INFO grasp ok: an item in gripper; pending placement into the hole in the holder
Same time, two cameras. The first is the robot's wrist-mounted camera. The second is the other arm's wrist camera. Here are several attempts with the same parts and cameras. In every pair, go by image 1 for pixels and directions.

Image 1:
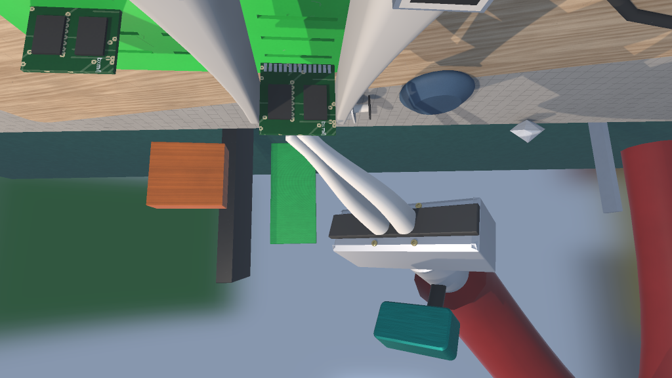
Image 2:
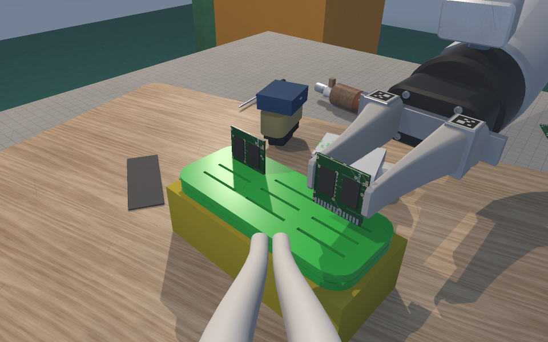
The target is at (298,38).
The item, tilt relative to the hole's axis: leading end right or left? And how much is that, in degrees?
0 degrees

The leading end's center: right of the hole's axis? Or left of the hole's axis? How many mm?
0.2 mm left

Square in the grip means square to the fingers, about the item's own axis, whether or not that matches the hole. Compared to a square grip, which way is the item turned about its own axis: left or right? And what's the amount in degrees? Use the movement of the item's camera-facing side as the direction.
0 degrees
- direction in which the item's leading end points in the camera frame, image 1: [-0.02, -0.98, 0.18]

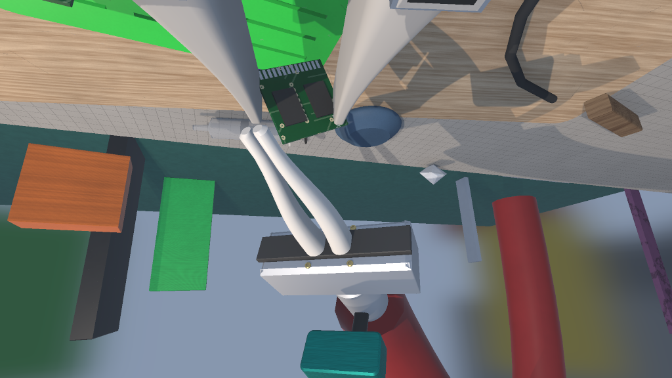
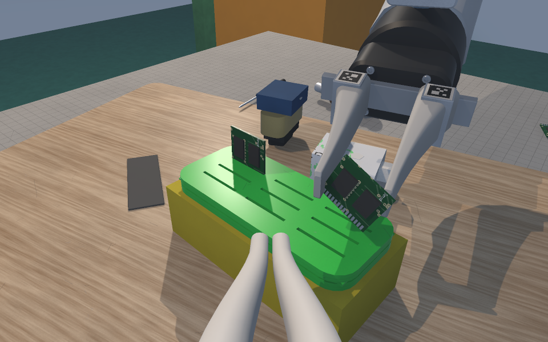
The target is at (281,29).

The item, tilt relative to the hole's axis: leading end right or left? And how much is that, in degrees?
23 degrees left

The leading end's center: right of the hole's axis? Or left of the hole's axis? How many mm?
3.0 mm right

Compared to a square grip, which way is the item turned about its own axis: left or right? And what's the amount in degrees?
20 degrees right
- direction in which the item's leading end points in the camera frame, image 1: [-0.39, -0.92, 0.06]

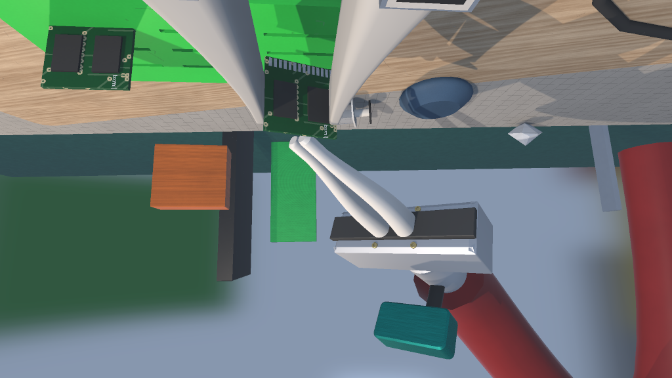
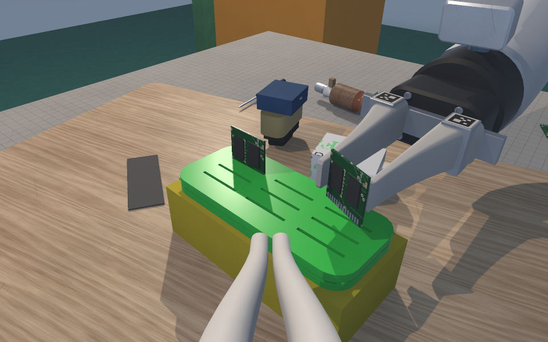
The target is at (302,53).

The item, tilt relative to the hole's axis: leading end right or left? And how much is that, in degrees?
0 degrees

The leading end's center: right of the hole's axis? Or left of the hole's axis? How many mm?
0.4 mm left

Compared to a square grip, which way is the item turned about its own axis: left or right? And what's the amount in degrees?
19 degrees right
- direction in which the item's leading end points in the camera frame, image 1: [-0.02, -0.98, 0.17]
